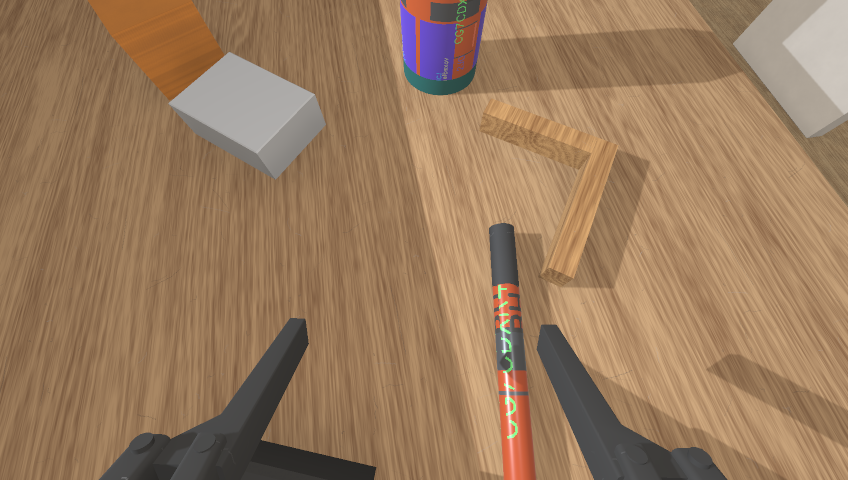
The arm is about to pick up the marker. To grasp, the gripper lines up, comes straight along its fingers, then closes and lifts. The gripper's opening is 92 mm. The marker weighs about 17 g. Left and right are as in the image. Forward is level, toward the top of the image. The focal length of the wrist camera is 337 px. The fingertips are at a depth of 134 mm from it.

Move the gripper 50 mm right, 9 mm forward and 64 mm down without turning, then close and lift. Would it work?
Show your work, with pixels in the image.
Open fingertips: (429, 331) and (587, 335)
Their height above the table: 9 mm
Way in: clear.
The fingers overlap it by 16 mm from their tips.
Width at the pads: 15 mm
Once gripped, the pads press on it head-on.
Weight: about 17 g
Center of mass: (509, 336)
The pads can hold that.
Answer: Yes
